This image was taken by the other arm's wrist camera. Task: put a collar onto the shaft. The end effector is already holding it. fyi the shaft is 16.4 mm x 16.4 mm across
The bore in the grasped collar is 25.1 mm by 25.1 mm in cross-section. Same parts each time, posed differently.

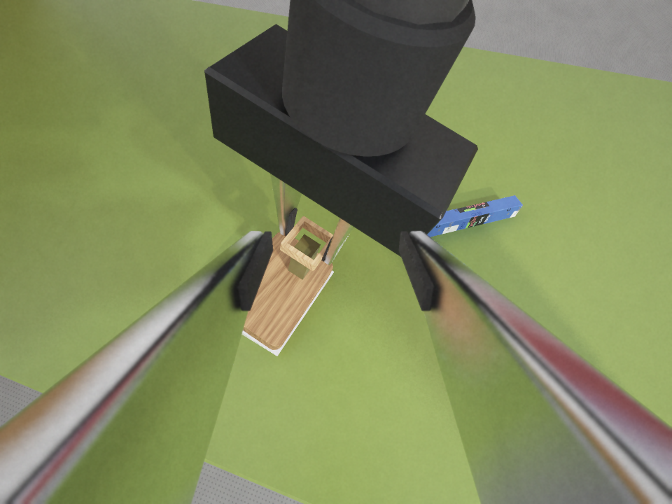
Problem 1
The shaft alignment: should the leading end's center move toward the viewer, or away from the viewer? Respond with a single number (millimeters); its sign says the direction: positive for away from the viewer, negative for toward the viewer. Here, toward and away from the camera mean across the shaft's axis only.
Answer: 0.0
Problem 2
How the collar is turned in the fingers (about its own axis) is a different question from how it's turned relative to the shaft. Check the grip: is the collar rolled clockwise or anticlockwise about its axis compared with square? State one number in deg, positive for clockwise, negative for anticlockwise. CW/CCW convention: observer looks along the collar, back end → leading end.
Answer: 0.0
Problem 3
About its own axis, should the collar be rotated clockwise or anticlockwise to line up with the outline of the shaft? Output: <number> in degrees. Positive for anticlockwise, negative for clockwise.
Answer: 0.0
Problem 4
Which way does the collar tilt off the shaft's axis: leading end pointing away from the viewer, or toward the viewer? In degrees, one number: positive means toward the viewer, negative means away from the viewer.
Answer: 0.0

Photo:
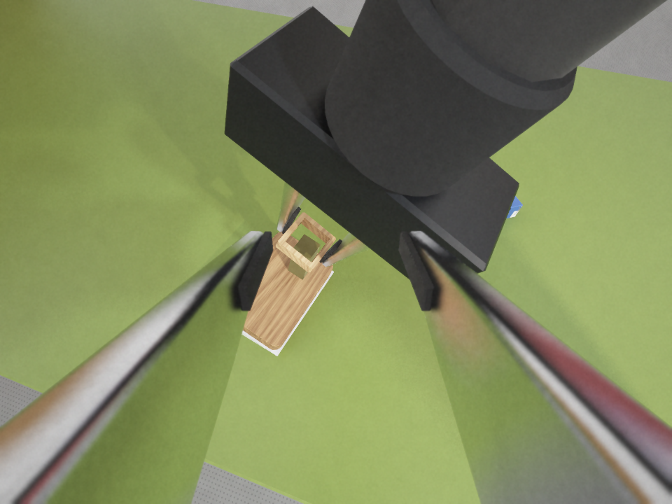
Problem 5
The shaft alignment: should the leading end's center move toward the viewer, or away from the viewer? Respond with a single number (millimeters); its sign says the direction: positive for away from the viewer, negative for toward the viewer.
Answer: 7.7
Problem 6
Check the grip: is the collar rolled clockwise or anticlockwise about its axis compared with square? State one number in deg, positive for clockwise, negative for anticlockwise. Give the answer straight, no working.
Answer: 1.3
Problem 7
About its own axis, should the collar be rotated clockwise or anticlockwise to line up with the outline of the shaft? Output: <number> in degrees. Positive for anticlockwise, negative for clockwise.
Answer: 1.3
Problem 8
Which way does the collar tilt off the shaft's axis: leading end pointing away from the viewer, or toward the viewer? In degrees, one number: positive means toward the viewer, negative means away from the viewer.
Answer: -5.0

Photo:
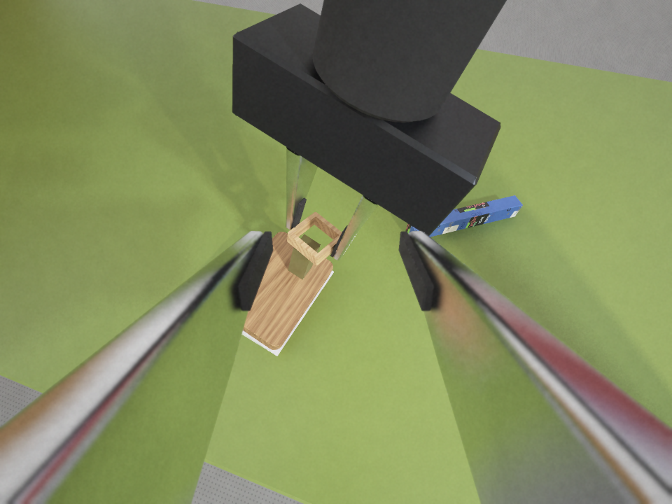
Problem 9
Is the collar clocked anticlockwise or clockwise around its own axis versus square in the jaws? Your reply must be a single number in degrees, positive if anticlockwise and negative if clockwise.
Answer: -11.5
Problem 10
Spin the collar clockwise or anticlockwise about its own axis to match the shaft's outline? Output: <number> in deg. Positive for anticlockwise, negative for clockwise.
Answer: 11.2
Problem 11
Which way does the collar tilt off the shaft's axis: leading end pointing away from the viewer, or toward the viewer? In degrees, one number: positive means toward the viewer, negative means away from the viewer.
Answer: 6.4

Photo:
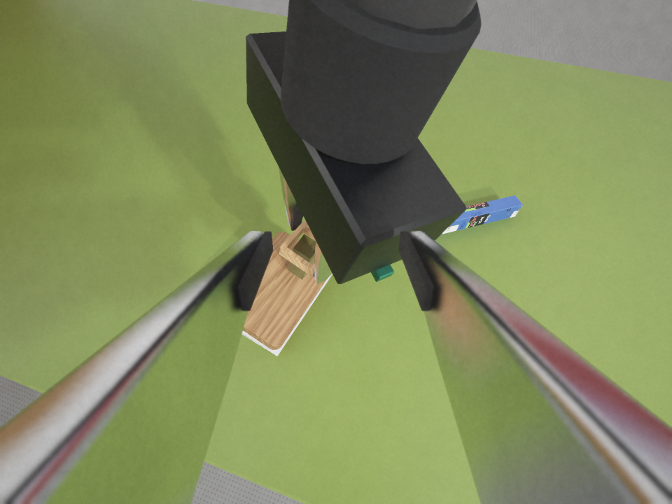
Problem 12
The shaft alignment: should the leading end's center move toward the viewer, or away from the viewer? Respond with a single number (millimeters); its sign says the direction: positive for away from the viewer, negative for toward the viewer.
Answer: 5.5
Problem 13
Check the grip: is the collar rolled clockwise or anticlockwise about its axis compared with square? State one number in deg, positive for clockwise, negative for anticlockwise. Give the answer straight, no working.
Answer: -30.5
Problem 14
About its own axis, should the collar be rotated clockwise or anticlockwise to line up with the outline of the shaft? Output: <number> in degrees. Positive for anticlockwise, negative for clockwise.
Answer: 2.1
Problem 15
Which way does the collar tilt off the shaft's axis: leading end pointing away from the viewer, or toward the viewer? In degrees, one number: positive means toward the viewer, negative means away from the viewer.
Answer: 1.6

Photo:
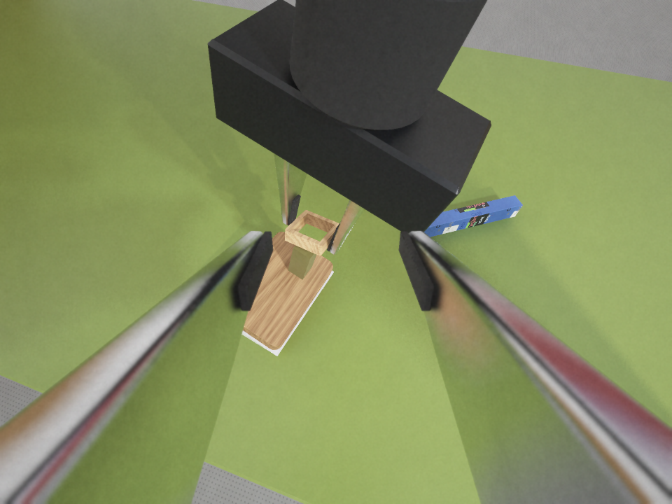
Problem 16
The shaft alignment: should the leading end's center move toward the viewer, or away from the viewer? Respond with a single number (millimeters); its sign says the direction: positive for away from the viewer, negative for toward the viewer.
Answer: -4.1
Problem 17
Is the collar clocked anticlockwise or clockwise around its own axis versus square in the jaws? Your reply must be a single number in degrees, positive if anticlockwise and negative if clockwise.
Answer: -1.9
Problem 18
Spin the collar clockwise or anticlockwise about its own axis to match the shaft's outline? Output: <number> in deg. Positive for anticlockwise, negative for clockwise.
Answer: -1.0
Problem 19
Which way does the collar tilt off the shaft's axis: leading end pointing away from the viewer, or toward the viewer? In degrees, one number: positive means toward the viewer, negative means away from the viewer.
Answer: 19.2

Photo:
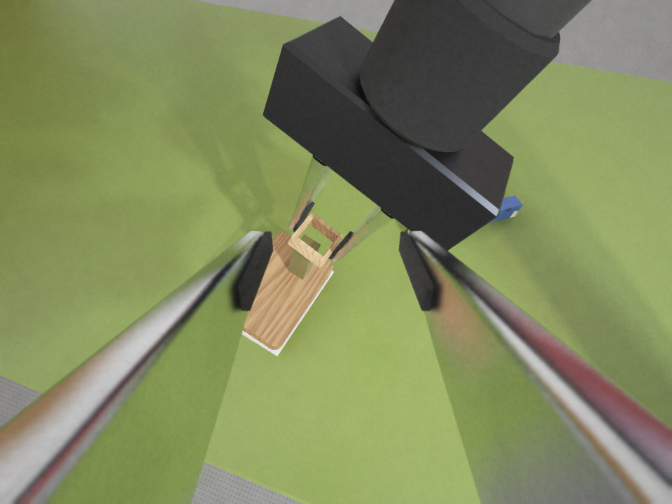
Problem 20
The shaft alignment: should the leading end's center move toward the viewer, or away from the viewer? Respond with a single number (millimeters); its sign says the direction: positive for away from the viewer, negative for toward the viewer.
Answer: -2.5
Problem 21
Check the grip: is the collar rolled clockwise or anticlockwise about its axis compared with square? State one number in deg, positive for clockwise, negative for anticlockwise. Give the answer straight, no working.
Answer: 0.0
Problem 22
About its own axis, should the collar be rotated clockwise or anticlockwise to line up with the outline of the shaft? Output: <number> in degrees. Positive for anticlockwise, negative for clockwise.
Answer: 0.0
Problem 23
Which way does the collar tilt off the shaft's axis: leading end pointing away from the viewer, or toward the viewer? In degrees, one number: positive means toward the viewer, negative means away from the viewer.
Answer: 5.3

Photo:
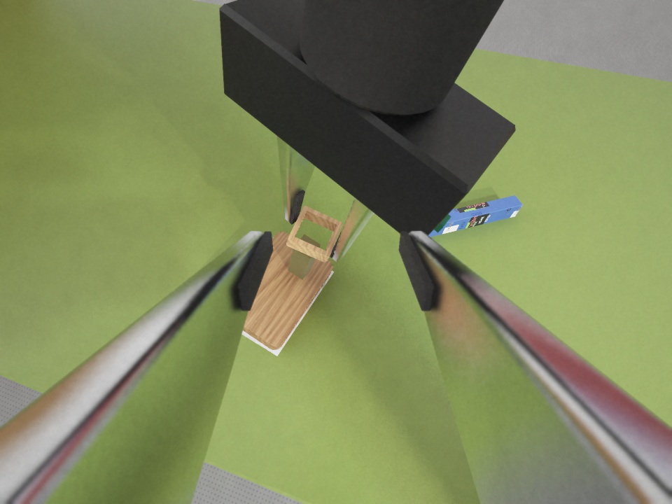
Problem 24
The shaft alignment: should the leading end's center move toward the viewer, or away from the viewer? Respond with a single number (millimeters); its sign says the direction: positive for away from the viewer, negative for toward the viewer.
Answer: 2.3
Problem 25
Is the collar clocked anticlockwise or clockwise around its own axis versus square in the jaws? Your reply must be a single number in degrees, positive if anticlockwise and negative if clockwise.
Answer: 20.2
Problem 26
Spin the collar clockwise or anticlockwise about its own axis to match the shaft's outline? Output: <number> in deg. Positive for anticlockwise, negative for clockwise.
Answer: -12.1
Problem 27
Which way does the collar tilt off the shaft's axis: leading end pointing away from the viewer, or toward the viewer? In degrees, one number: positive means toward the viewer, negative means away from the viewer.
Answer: 1.0

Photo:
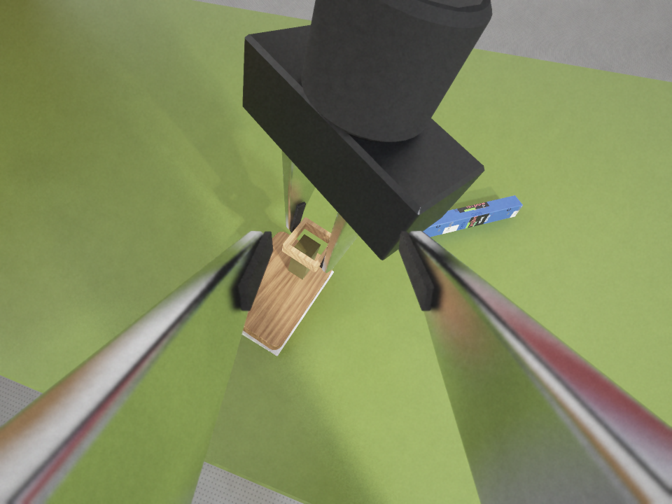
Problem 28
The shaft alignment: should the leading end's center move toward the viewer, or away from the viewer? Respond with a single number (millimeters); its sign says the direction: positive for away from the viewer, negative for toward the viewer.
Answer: 0.8
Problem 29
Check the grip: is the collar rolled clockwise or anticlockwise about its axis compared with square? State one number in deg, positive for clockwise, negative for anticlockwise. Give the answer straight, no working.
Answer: -19.0
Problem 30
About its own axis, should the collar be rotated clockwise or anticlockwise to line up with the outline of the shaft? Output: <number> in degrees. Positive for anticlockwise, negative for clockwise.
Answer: 0.0
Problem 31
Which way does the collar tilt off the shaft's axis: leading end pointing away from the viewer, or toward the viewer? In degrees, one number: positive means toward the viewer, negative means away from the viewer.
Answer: -0.1
